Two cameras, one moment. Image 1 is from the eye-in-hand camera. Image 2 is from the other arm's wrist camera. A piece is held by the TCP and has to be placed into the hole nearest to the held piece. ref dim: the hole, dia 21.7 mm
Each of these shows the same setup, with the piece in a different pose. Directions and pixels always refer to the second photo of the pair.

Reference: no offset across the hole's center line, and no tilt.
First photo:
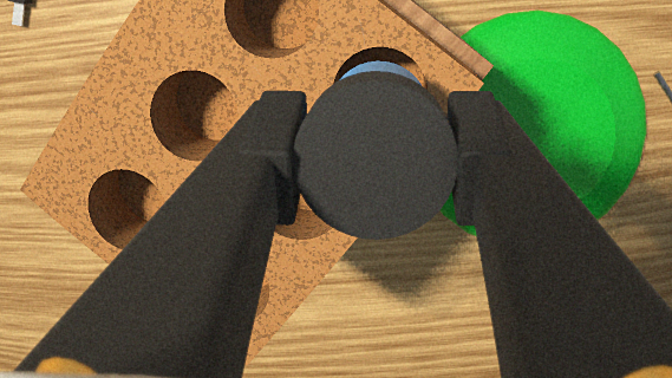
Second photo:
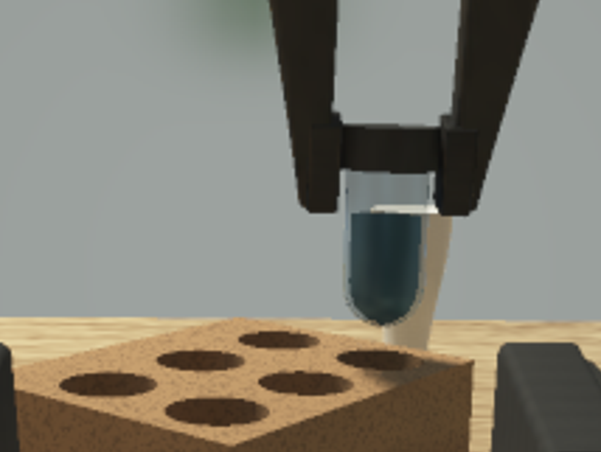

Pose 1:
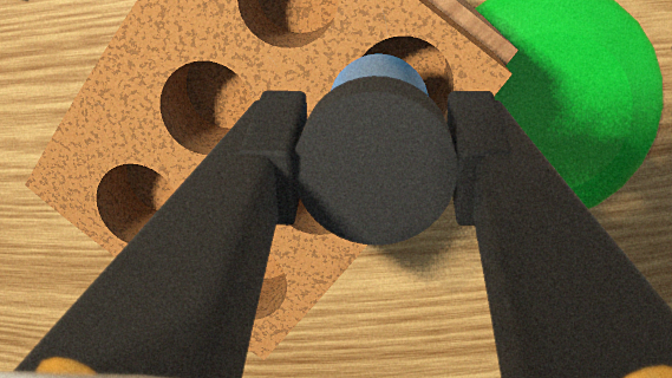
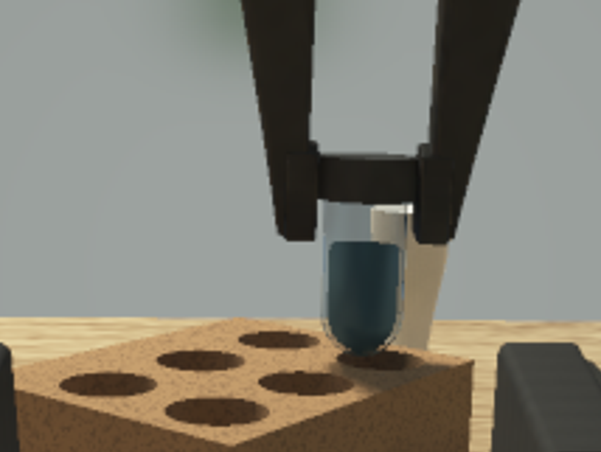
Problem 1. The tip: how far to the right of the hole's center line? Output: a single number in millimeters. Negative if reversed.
-5

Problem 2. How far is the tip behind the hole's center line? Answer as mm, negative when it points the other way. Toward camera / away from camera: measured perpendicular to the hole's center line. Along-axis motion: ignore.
-1

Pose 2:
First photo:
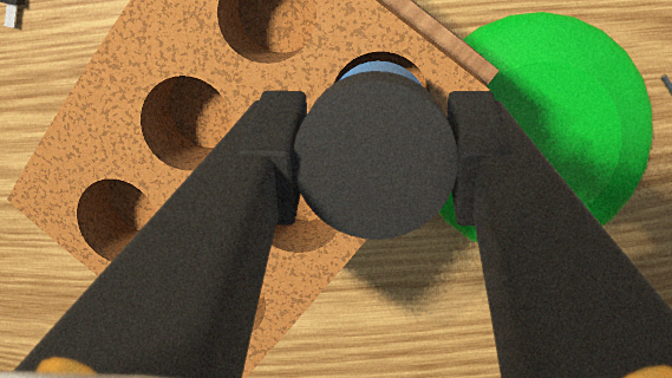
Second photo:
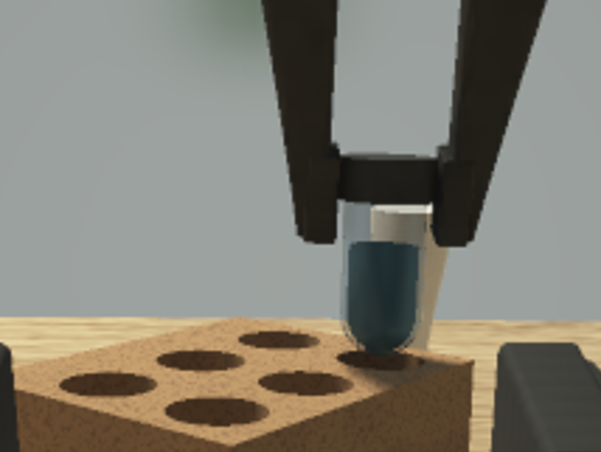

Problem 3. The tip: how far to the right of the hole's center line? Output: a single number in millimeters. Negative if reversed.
0

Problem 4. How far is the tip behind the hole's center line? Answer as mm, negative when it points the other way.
0
